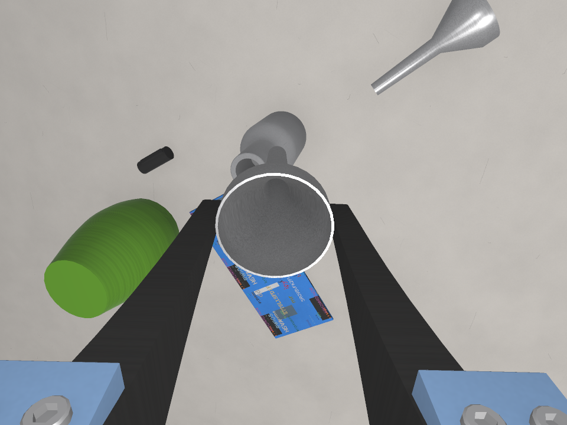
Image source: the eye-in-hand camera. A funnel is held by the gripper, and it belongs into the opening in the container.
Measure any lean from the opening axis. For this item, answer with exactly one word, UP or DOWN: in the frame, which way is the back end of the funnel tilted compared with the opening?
DOWN
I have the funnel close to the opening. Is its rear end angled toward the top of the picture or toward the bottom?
Bottom
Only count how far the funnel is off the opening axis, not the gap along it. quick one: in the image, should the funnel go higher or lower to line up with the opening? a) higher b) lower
b
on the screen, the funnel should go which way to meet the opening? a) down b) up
a
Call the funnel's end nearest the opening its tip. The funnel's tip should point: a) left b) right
b
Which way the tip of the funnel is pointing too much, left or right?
It points too much to the left.
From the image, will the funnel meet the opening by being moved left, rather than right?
Yes
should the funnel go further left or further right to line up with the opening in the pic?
further left
